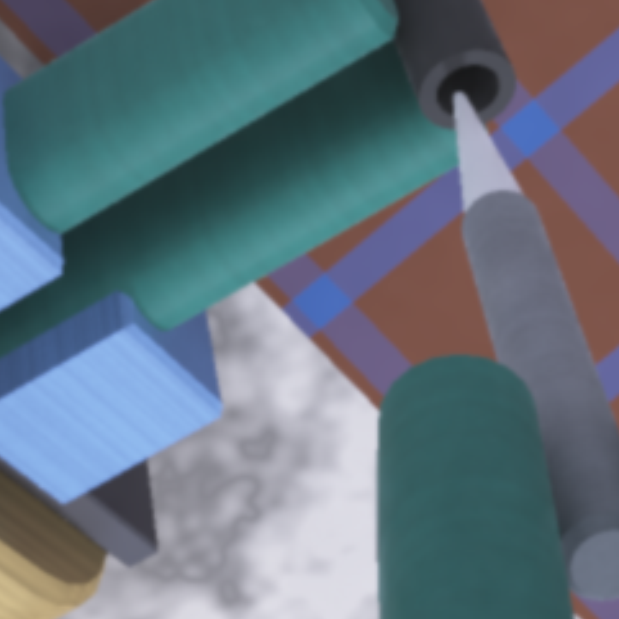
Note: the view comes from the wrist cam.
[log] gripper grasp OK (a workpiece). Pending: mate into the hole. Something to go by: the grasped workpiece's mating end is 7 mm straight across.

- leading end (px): (459, 97)
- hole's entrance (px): (468, 90)
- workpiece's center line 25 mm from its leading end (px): (490, 192)
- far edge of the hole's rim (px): (477, 113)
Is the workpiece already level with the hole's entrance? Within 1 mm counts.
yes
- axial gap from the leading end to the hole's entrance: 0.03 cm
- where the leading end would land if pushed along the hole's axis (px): (458, 95)
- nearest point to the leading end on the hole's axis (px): (468, 92)
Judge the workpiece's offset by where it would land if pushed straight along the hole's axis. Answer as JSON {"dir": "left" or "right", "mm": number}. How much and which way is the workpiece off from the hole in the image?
{"dir": "left", "mm": 1.3}
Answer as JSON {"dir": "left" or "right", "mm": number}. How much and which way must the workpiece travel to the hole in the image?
{"dir": "right", "mm": 1.3}
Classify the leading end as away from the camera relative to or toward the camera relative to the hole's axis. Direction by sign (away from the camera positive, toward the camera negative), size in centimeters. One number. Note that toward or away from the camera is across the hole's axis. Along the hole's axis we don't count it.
+0.02
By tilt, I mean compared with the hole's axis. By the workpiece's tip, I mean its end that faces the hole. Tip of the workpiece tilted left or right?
Right
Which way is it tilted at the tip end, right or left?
right
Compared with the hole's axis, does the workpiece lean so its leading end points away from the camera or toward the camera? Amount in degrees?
17° away
